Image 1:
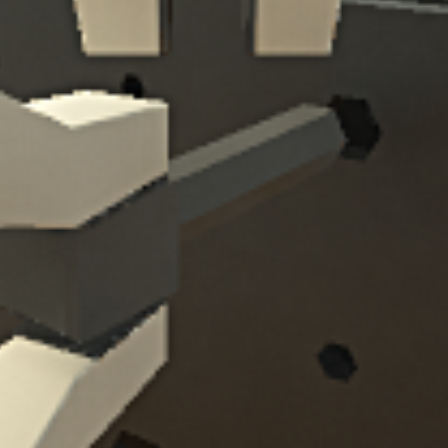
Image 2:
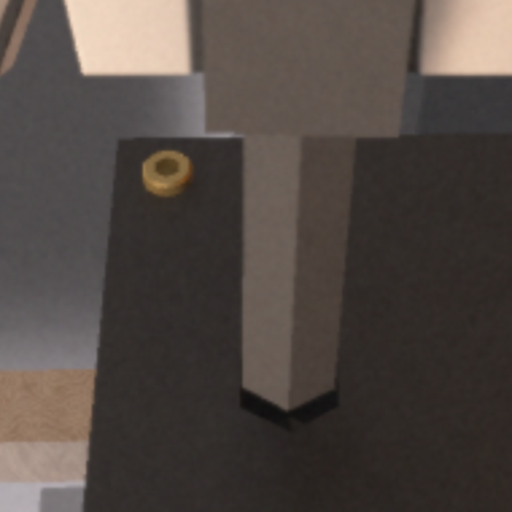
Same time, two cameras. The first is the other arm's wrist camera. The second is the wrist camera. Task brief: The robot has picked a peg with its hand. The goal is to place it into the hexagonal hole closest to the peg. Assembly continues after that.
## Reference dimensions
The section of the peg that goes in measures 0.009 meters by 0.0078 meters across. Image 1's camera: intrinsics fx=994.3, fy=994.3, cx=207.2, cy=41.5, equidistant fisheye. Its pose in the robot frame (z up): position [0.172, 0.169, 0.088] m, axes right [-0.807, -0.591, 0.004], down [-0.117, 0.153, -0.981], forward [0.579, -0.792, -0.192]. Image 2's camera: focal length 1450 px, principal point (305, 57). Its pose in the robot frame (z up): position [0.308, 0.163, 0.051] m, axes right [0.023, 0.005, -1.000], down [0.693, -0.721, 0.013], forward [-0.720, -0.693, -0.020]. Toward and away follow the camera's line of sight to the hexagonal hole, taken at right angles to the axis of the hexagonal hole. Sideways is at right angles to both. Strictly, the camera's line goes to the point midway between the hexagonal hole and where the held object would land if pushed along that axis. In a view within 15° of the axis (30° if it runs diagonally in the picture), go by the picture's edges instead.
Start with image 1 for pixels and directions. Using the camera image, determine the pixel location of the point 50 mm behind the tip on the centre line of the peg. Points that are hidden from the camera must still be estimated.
(44, 260)
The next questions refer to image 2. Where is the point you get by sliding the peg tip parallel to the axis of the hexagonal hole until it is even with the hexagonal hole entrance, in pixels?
(288, 399)
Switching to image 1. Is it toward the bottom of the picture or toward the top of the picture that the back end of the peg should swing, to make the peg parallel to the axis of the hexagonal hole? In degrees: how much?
0°
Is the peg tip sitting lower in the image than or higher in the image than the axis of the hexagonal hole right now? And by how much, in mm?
higher, 1.0 mm
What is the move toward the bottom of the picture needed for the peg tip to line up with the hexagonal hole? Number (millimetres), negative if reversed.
1.0
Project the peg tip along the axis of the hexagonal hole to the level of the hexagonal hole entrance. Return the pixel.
(337, 125)
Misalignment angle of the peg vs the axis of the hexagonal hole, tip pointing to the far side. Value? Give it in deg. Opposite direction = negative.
-2
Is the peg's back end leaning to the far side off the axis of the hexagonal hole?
yes
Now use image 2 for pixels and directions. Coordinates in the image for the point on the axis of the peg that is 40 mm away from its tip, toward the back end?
(303, 36)
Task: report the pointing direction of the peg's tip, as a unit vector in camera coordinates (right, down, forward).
[-0.03, 0.70, 0.71]
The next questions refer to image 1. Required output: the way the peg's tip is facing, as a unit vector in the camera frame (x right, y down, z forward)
[0.62, -0.18, 0.77]
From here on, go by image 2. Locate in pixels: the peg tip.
(288, 364)
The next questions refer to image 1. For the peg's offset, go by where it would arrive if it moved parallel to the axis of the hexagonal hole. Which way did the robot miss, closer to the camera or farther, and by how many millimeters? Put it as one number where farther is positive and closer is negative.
+1.5 mm
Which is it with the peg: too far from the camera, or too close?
Too far from the camera, 1.5 mm.
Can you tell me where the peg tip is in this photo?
(318, 134)
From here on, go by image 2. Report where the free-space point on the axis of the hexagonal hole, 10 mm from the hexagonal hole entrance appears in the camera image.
(289, 315)
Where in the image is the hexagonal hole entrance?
(289, 382)
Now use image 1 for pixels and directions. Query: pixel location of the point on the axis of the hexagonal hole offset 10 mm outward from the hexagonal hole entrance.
(312, 145)
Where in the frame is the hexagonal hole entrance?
(349, 128)
